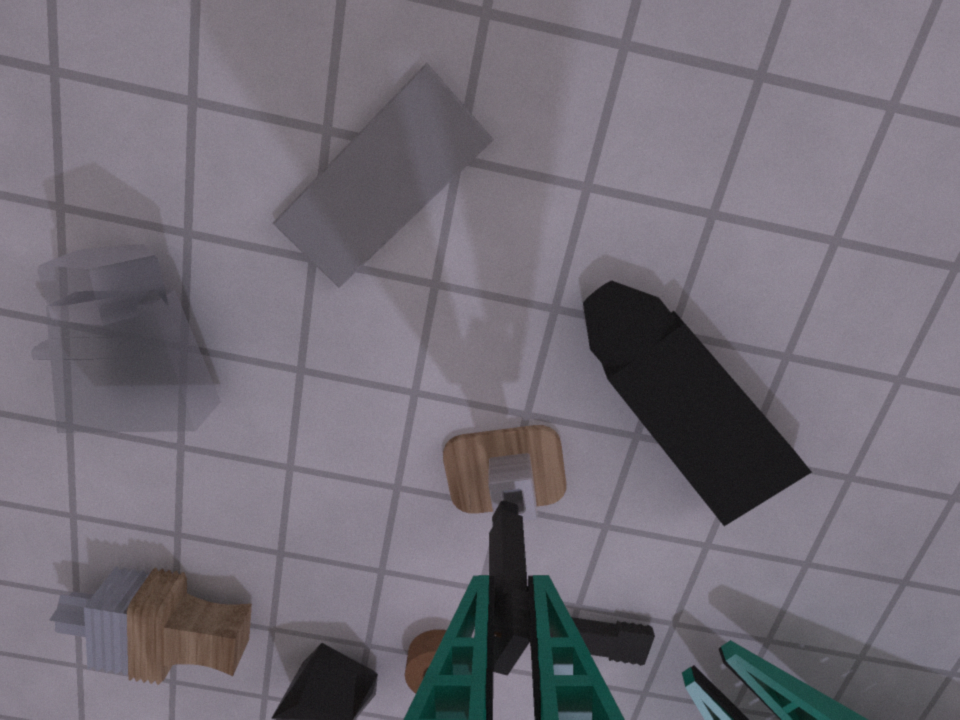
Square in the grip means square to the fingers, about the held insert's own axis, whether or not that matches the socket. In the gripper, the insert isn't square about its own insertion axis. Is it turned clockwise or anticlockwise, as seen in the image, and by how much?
clockwise, 24°
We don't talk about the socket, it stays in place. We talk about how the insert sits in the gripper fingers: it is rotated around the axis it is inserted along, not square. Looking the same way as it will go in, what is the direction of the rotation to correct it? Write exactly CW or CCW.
CCW
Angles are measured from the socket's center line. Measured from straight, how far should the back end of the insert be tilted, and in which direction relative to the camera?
7°, toward the camera
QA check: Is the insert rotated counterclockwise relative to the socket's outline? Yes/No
No
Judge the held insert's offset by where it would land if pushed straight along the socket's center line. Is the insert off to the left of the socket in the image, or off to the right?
It's off to the left.
